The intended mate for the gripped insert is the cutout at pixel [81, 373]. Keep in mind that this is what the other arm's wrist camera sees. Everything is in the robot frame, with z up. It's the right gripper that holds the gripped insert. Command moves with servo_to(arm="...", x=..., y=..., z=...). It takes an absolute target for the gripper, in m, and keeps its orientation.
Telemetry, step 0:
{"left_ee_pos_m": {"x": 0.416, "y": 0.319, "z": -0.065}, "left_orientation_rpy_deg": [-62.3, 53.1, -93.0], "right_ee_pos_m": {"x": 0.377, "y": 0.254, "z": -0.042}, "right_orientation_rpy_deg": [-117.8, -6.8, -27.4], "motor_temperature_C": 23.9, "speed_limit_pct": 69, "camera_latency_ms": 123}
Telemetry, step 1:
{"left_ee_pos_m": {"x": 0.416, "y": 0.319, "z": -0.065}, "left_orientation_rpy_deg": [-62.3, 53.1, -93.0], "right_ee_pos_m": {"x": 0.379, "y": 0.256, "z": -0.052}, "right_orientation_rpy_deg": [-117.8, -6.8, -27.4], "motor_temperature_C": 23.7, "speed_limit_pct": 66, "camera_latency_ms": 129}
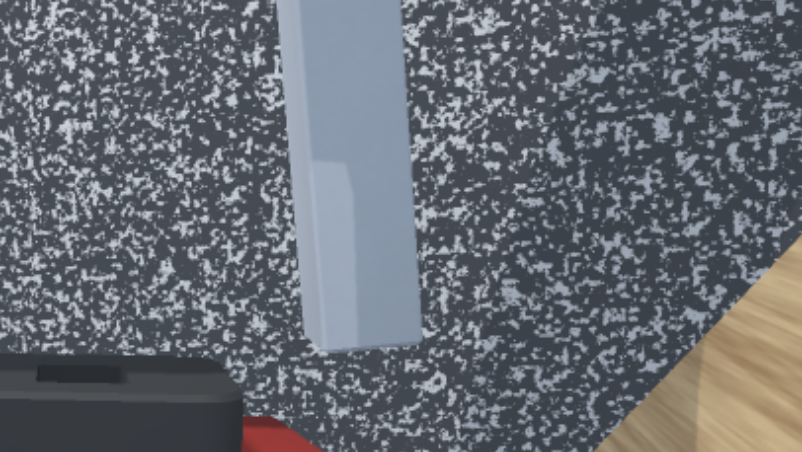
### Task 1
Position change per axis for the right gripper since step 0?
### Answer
{"x": 0.002, "y": 0.002, "z": -0.010}

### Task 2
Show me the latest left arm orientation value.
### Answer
[-62.3, 53.1, -93.0]

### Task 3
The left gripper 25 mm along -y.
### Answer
servo_to(arm="left", x=0.416, y=0.294, z=-0.065)
